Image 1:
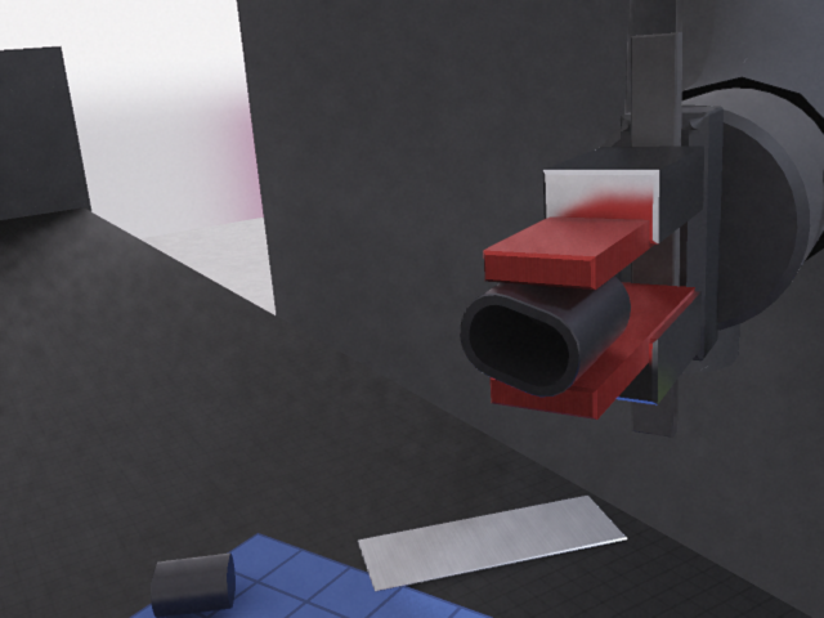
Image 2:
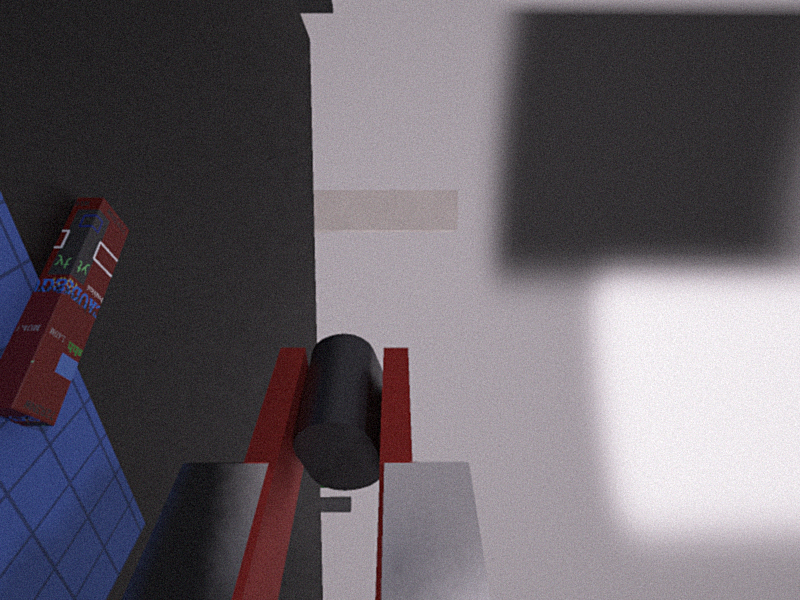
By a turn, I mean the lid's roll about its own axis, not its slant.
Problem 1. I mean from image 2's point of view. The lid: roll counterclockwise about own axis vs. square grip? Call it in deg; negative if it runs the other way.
17
